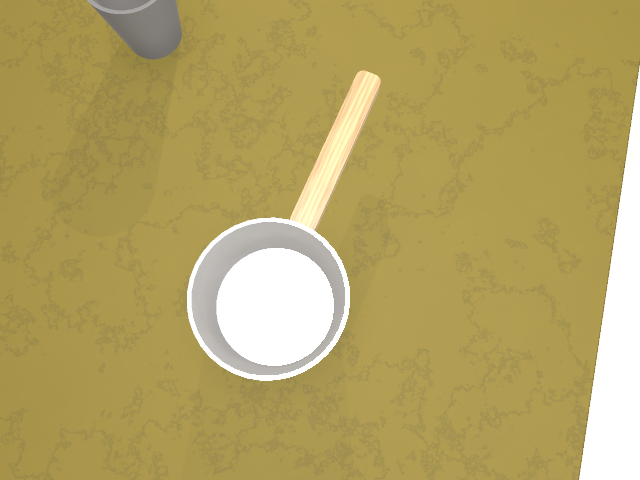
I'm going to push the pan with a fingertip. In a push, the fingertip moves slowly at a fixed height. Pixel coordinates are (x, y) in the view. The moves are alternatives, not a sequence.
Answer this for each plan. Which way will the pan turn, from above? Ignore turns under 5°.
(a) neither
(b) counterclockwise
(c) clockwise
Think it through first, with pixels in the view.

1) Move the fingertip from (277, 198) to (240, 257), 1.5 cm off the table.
Center of mass: (277, 291)
Looking along the push, its line passes 4.6 cm right of the center of mass.
Pushing on the right turns it counterclockwise.
Answer: b

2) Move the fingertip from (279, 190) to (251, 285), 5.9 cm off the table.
Center of mass: (277, 291)
Looking along the push, its line passes 1.8 cm right of the center of mass.
Pushing on the right turns it counterclockwise.
Answer: b
